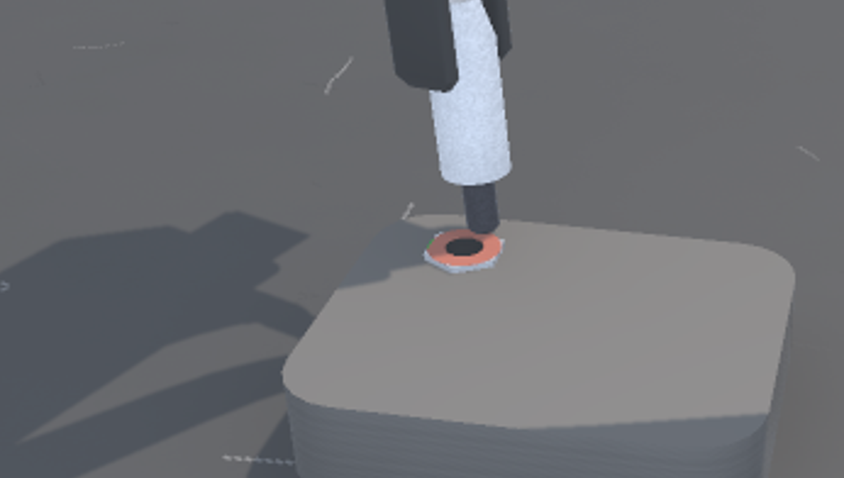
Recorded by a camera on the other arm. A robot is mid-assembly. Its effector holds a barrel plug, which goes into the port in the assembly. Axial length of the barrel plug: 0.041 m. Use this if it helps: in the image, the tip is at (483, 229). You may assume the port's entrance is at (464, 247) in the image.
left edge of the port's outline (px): (445, 248)
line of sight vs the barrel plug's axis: 63.1 degrees
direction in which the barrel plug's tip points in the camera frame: [0.03, 0.87, 0.49]
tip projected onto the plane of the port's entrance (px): (484, 230)
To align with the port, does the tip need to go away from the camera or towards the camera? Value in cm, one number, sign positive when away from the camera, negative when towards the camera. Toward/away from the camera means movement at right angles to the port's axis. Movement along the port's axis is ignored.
-0.52
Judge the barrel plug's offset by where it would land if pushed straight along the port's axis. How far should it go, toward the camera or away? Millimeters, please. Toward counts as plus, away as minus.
+5.2 mm
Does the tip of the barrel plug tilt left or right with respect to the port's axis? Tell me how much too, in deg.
right, 3.4 degrees
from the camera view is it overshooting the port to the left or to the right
to the right
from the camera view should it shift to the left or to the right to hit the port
to the left
